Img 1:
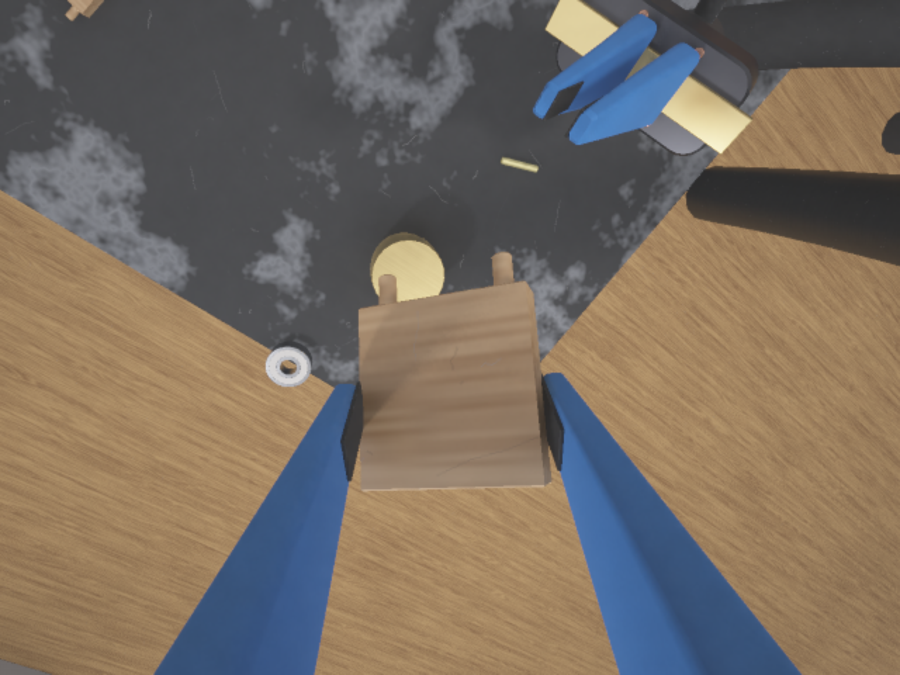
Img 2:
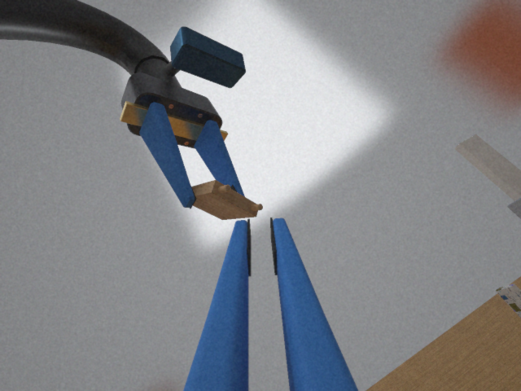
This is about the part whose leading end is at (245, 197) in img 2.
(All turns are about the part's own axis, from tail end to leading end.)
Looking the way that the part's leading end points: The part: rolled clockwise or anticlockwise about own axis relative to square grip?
anticlockwise
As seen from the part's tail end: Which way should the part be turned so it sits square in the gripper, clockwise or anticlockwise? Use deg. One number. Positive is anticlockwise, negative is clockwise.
-20
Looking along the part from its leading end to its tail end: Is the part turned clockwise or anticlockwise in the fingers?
clockwise
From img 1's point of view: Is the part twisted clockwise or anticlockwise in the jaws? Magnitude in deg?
anticlockwise, 20°
